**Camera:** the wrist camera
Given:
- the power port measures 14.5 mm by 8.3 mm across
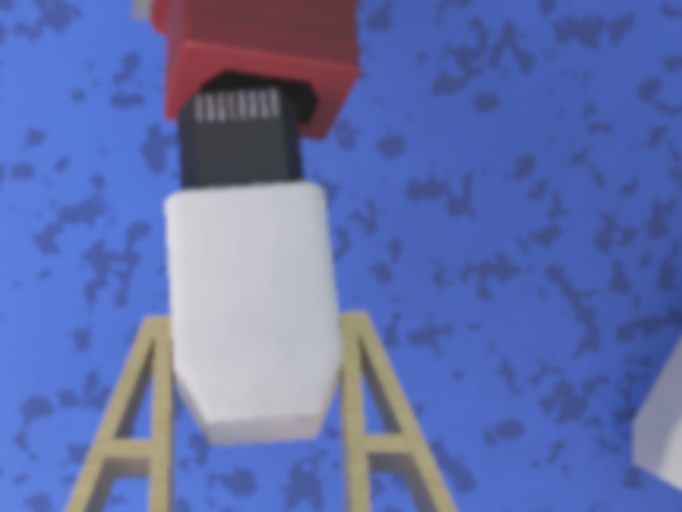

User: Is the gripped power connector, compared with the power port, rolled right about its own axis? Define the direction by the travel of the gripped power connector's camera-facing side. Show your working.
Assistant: Across its tip, its midline runs from [176, 114] to [296, 106]
Matched to the power port, that would run from [177, 105] to [293, 115]
So it's rolled about 14° left
Final answer: No
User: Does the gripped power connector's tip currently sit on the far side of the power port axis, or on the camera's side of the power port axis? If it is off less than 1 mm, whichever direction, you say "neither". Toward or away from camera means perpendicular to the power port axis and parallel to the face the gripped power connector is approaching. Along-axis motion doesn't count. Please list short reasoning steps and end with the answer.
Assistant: Tip at [236, 110], power port at [259, 97]
Gap along the axis ≈ 1.6 mm
Pushed straight in, it lands at [236, 99]
Its miss has a component of 2.1 px away from the camera
Scale that way ≈ 5.33 px/mm
Offset = 2.1 / 5.33 = 0.4 mm
Final answer: neither
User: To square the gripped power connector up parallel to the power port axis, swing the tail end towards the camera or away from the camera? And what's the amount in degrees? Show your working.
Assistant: If it were straight, the gripped power connector would be seen about 53° from end-on
It's seen about 54° from end-on
Its tail end leans 54 - 53 = 1° away from the camera, so its tip points towards the camera
Final answer: Towards, 1 degree
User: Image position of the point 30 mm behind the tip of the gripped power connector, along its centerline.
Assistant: [256, 343]
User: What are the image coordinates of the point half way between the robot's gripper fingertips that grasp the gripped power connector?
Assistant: [256, 324]
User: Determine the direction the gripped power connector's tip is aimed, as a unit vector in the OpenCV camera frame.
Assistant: [-0.08, -0.91, 0.40]
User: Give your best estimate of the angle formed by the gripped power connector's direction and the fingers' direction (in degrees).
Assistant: 4 degrees
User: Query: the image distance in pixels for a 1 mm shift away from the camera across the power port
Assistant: 5.3
